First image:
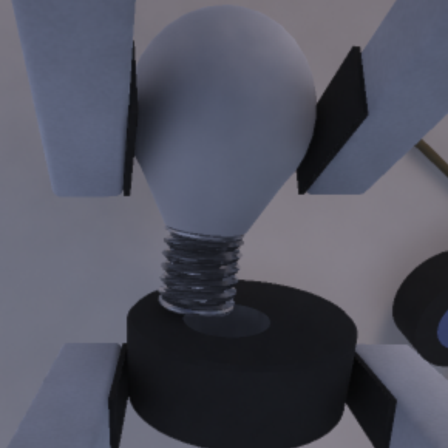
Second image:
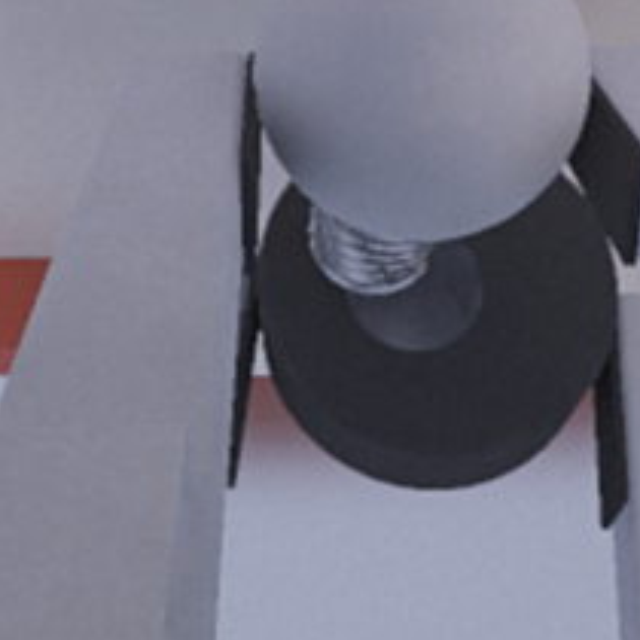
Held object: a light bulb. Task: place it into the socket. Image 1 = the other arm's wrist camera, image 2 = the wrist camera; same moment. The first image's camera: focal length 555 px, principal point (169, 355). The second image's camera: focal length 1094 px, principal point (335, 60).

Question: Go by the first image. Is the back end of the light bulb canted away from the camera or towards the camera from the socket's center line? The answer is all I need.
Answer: Away
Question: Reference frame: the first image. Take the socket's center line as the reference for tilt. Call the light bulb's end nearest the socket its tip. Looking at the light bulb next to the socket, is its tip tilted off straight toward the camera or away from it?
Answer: Its tip is tilted off toward the camera.
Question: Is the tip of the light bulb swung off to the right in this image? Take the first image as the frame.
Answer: No.
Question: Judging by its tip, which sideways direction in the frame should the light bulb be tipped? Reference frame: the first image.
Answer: Right
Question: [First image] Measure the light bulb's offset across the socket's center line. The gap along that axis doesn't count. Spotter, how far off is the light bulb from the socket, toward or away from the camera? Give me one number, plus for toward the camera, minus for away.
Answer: -5 mm
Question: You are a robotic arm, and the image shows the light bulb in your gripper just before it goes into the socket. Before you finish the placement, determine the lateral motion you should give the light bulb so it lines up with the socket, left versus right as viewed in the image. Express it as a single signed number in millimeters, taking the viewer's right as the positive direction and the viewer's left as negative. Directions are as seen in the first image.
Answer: +7 mm
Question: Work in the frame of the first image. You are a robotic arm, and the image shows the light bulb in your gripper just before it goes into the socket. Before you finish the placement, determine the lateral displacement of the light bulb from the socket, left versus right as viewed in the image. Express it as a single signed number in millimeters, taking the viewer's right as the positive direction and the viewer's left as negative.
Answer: -7 mm
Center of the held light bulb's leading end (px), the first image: (195, 305)
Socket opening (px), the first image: (226, 319)
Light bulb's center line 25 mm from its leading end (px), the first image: (210, 186)
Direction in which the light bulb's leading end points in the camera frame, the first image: [-0.10, 0.91, 0.39]
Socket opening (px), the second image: (414, 283)
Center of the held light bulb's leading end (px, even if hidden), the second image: (369, 240)
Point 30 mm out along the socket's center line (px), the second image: (436, 175)
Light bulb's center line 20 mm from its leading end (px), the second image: (393, 161)
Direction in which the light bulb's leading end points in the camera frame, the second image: [-0.12, 0.60, 0.79]
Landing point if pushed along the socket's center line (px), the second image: (369, 243)
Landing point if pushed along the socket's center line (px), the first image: (195, 309)
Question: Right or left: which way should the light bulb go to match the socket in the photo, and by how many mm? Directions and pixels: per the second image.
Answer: Right, 7 mm
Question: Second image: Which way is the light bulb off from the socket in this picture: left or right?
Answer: left
